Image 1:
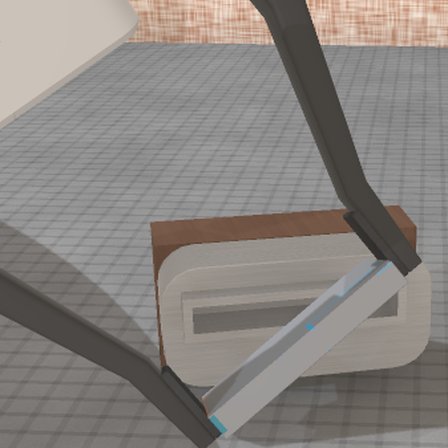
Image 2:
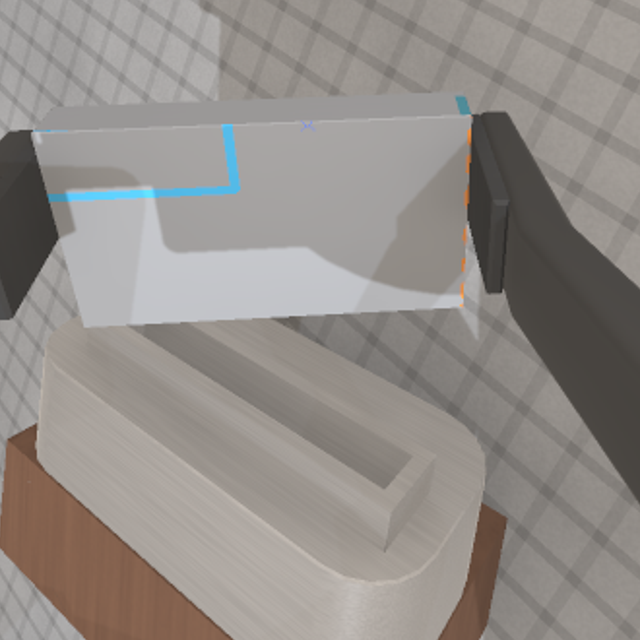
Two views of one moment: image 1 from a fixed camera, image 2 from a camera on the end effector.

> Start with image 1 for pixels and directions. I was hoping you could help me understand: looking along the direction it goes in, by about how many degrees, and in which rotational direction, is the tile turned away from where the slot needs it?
36° counterclockwise
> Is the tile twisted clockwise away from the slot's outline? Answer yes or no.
No
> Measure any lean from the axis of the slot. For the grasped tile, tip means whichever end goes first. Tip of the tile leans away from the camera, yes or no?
Yes
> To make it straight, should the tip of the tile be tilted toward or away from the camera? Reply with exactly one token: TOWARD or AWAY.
TOWARD
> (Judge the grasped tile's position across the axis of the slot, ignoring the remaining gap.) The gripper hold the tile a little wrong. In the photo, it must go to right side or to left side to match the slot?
Right side
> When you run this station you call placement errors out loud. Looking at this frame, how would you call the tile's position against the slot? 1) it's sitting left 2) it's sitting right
1
